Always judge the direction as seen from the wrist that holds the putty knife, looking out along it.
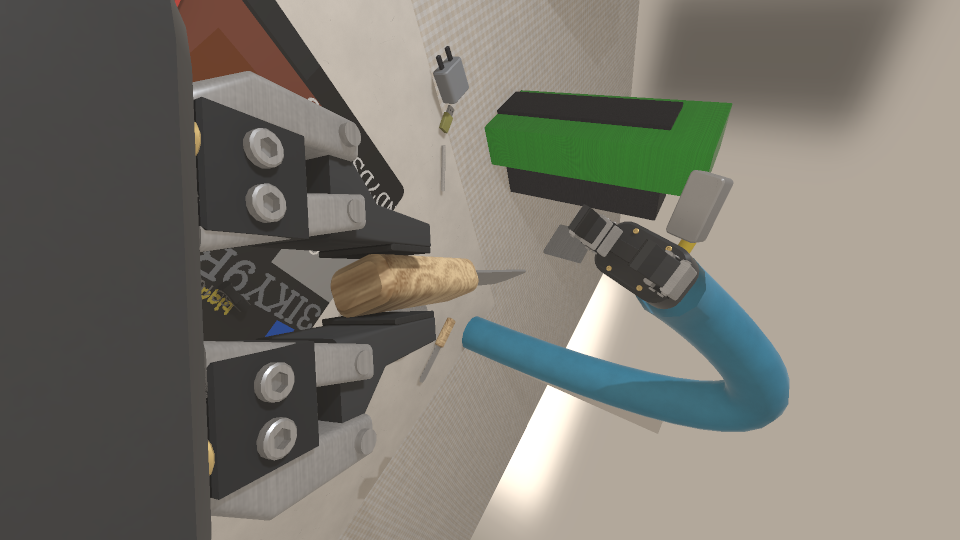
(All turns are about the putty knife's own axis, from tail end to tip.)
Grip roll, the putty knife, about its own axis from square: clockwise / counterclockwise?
Counterclockwise

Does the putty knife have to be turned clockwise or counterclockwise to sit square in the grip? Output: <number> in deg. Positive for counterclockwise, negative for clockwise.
-18
